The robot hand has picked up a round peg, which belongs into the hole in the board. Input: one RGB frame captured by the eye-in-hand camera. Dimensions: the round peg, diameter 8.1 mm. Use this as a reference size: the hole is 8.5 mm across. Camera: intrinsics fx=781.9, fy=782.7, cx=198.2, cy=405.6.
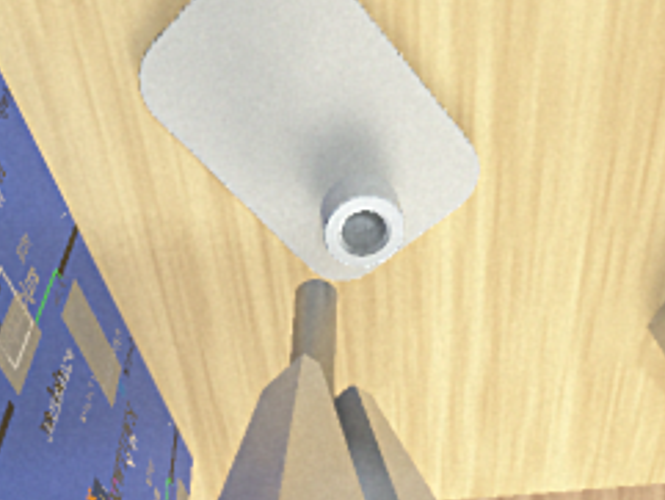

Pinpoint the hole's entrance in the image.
(364, 232)

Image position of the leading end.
(316, 295)

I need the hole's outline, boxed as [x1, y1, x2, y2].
[341, 212, 386, 252]

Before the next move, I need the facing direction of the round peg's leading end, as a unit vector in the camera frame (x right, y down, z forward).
[0.13, -0.76, 0.64]

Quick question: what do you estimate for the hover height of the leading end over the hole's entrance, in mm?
7.0 mm

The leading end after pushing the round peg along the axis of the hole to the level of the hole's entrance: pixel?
(314, 276)

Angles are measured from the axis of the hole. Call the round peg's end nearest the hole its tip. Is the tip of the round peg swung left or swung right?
It's swung right.

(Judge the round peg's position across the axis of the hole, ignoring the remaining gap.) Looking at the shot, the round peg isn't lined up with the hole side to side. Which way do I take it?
Right

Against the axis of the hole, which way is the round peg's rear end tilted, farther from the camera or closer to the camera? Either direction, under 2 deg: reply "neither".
farther

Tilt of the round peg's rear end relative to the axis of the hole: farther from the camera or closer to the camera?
farther

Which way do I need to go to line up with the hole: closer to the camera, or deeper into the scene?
Closer to the camera.
